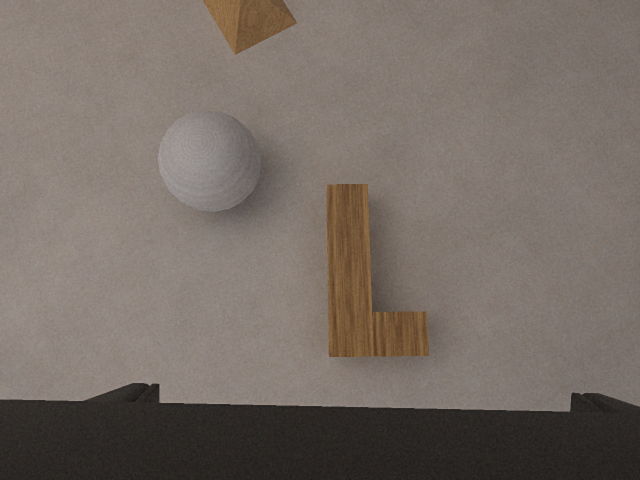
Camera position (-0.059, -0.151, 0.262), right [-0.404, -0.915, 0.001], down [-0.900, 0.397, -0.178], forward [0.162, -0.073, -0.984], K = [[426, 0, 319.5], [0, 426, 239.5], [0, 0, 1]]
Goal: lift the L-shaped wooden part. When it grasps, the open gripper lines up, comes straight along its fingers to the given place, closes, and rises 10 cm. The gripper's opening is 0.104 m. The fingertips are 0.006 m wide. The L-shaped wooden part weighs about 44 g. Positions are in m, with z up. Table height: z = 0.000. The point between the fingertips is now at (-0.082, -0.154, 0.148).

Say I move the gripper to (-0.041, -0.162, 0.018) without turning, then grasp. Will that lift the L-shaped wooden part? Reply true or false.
true
